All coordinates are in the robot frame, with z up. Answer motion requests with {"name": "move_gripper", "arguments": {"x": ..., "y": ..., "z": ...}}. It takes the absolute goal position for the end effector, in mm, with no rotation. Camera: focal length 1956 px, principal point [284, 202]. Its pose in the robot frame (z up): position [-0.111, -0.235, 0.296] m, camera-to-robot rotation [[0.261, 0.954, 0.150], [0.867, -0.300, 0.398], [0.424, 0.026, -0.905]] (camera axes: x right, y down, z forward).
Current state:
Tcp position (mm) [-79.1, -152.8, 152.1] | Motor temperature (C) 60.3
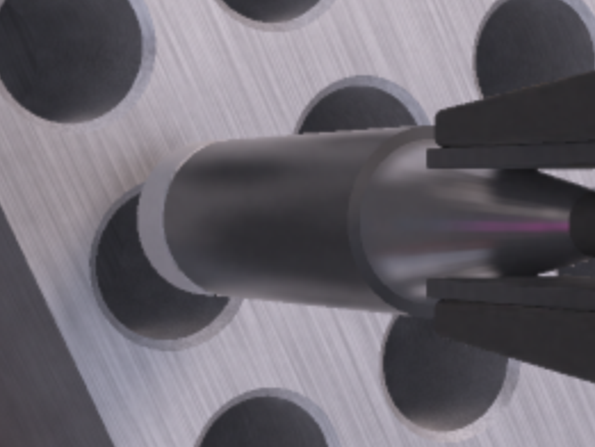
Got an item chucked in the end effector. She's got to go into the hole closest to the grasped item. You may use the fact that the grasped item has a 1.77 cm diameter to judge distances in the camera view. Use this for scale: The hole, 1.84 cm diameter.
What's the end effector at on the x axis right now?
-79.1 mm

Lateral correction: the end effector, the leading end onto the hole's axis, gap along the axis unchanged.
{"name": "move_gripper", "arguments": {"x": -74.1, "y": -155.9, "z": 152.1}}
